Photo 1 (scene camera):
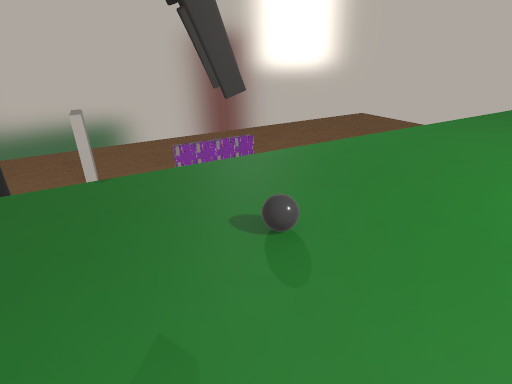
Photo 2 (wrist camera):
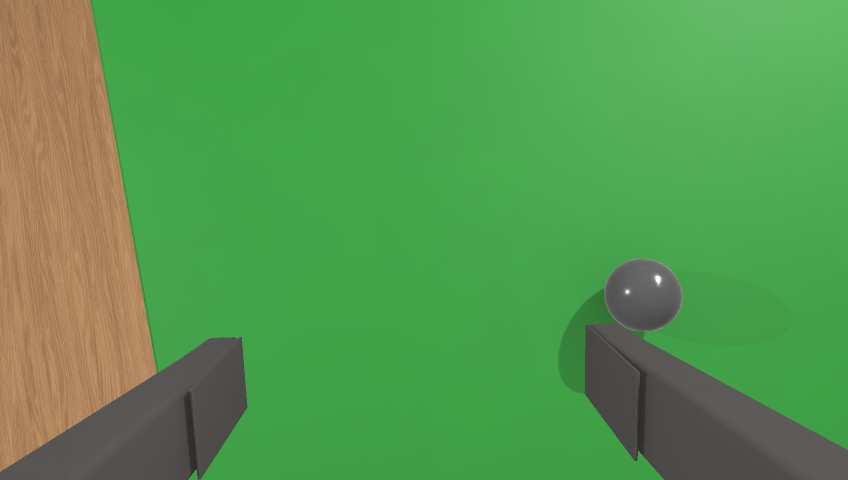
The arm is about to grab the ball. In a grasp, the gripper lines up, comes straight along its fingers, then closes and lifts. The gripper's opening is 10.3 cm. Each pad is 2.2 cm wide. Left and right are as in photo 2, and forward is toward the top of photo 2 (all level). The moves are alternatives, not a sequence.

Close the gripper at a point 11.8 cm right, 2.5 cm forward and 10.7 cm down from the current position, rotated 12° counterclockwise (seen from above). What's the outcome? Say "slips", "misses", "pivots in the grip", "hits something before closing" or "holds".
holds

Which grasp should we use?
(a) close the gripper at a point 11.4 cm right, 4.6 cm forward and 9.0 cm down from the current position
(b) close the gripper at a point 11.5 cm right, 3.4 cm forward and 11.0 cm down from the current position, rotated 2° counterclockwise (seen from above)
(b)

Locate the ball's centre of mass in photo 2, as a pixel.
(642, 294)

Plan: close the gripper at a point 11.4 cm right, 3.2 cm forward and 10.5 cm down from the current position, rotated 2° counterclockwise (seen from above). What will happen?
It's held firmly, and lifts cleanly.

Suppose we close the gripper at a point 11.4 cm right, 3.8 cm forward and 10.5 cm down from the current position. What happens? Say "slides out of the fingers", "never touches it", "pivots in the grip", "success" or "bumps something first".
success

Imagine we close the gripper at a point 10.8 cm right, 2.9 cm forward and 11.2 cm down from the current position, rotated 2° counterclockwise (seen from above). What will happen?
It's held firmly, and lifts cleanly.
